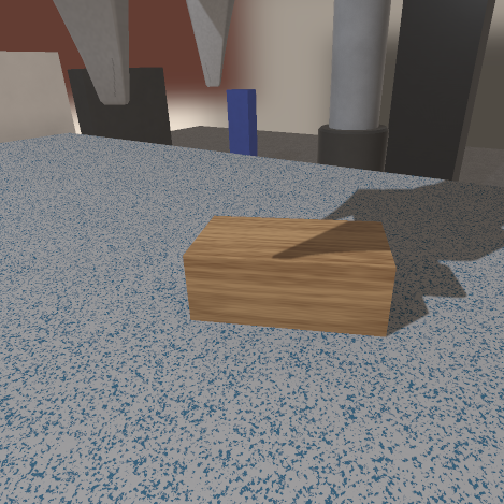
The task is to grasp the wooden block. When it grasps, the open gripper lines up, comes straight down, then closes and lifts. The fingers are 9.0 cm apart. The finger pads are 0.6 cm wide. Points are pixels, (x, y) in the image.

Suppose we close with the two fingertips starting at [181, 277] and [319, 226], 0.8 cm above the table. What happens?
It slips out as the fingers close.
